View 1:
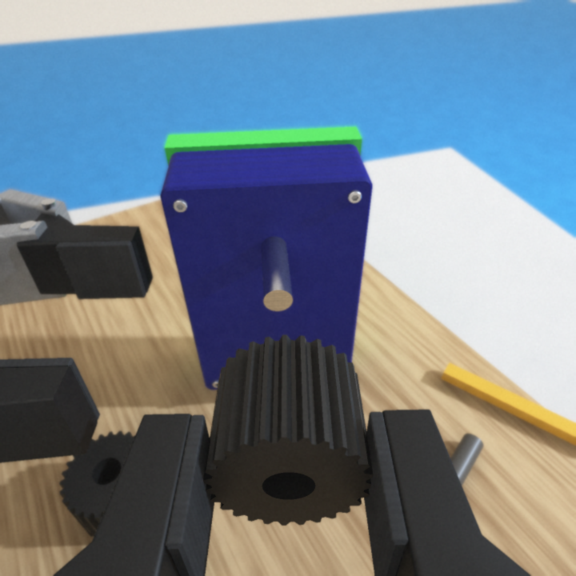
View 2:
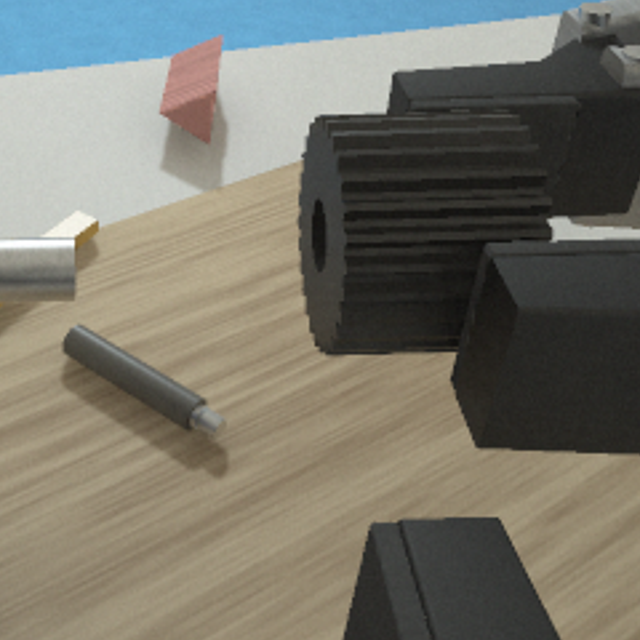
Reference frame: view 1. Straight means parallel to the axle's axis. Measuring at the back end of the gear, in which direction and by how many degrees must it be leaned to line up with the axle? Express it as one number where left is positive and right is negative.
-4°
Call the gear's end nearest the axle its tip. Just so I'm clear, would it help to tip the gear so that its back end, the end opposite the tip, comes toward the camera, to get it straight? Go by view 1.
No
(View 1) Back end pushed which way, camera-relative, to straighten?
Away from the camera.
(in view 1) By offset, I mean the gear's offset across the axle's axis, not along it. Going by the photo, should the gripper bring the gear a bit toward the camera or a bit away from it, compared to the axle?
A bit away from the camera, 4.0 mm.
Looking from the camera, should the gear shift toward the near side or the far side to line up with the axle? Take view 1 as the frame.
Far side
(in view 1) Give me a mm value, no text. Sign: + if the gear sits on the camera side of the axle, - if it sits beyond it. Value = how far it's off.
4.0
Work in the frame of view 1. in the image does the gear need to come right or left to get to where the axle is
left
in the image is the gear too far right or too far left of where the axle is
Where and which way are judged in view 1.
too far right
